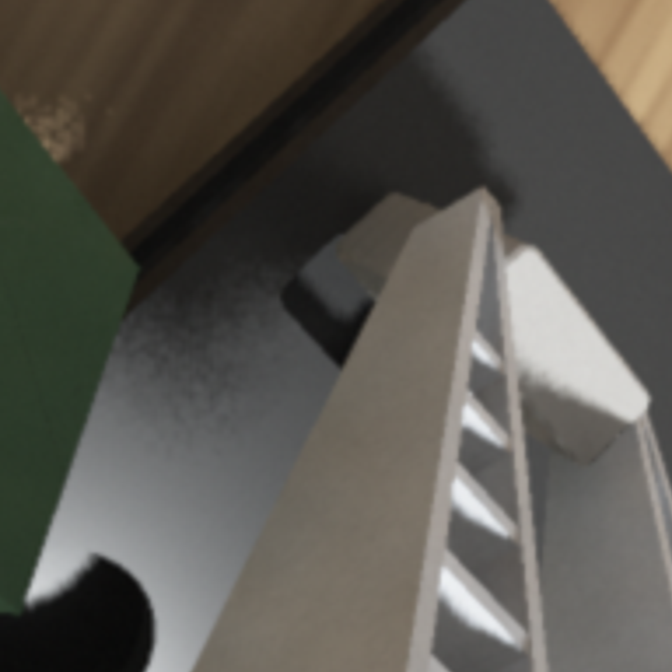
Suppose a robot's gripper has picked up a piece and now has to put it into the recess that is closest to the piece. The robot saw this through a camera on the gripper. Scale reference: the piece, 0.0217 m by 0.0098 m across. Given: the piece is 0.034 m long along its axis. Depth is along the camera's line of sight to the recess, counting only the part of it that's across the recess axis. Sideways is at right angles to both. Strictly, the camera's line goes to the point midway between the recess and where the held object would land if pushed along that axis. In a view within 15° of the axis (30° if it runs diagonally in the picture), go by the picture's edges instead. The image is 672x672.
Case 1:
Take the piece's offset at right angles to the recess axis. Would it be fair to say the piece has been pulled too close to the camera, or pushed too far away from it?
pushed
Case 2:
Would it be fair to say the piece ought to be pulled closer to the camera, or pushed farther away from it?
pulled
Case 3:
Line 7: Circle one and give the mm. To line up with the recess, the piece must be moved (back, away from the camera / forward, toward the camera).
Forward, toward the camera, 1.7 mm
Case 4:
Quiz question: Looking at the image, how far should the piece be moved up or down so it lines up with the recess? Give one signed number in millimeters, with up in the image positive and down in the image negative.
-6.9 mm
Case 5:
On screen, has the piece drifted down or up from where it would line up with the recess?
Up
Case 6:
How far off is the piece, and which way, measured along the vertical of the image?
6.9 mm toward the top
